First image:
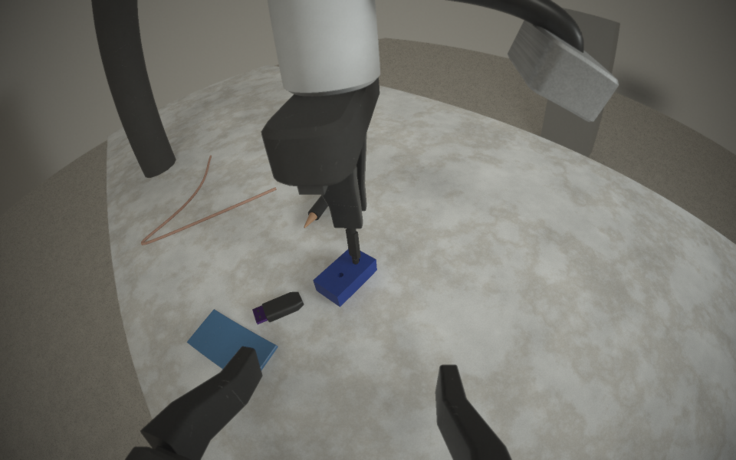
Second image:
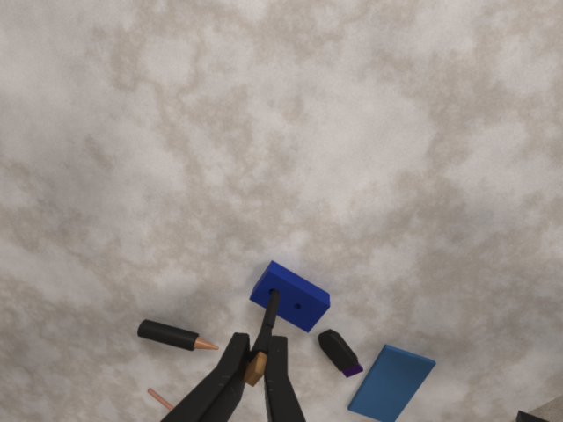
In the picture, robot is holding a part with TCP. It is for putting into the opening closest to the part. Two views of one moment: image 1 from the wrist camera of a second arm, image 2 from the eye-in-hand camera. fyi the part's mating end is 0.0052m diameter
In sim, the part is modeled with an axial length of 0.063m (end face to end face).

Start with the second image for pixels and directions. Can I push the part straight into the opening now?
Not yet. Shift the part 1.9 mm left and 0.5 mm away from the camera. Then slide it straight in.
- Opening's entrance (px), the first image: (356, 260)
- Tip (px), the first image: (355, 262)
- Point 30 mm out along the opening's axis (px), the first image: (351, 233)
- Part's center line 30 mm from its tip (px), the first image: (352, 234)
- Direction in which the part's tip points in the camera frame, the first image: [0.06, 0.73, 0.68]
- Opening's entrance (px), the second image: (272, 292)
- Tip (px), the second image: (275, 292)
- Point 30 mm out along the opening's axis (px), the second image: (264, 325)
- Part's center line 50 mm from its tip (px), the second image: (260, 354)
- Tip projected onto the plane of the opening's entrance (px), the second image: (275, 292)
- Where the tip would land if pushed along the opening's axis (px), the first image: (355, 262)
